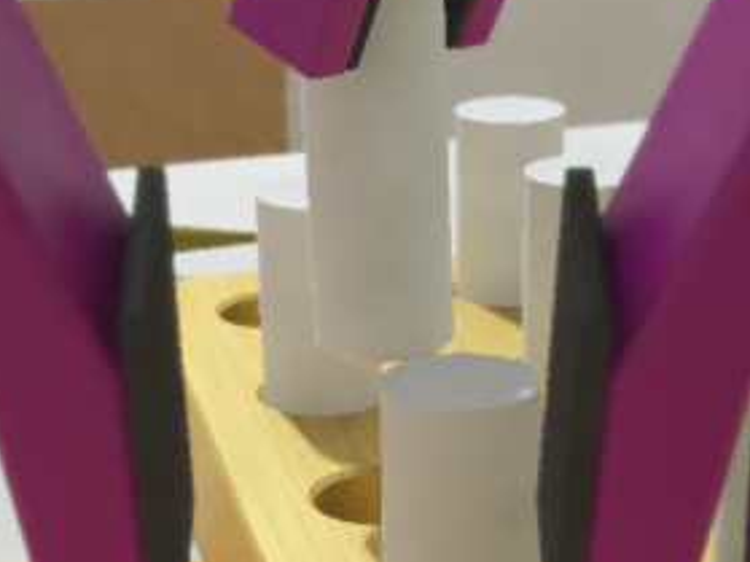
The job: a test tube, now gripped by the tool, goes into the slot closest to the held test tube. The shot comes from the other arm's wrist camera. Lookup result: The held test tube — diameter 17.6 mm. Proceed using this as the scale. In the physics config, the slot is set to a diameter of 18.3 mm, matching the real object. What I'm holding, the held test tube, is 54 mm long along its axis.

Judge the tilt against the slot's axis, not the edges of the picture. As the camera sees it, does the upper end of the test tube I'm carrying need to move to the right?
Yes

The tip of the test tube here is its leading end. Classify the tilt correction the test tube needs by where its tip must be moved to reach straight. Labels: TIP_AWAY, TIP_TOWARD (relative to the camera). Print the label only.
TIP_AWAY
